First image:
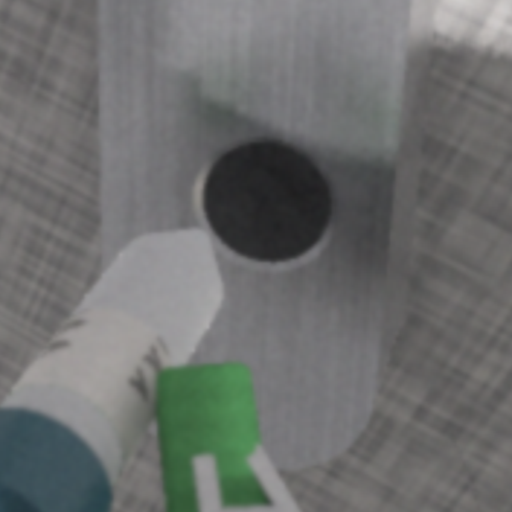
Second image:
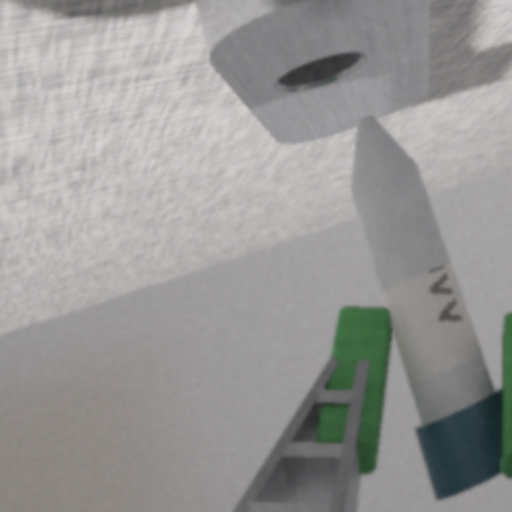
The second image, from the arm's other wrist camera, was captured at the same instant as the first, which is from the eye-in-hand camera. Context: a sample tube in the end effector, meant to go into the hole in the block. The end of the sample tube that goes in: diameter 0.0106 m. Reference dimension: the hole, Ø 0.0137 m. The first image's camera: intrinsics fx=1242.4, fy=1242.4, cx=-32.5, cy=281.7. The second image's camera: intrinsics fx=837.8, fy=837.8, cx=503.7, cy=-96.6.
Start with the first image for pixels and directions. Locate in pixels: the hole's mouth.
(263,206)
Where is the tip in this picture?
(197,240)
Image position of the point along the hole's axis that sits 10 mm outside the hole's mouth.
(239,243)
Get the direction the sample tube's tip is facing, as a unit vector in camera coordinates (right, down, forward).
[0.44, -0.45, 0.78]
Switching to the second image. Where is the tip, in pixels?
(365,119)
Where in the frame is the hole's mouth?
(321,72)
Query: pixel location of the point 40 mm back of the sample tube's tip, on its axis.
(454,395)
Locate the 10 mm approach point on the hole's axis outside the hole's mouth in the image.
(339,132)
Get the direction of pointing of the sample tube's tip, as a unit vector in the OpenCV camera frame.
[-0.37, -0.83, 0.42]
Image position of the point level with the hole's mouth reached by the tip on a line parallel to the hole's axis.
(348,62)
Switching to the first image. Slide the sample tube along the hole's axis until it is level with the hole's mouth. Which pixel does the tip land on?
(222,205)
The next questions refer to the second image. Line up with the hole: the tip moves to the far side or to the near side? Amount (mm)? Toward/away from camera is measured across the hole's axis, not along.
far side, 0.5 mm
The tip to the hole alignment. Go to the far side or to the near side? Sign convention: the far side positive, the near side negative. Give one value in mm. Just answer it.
0.5
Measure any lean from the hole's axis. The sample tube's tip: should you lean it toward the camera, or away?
toward
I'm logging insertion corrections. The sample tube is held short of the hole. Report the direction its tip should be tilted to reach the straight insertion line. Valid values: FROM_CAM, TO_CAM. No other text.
TO_CAM
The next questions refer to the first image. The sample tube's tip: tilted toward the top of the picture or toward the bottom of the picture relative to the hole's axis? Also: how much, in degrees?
up, 2 degrees
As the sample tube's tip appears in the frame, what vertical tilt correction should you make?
Tip tilted down
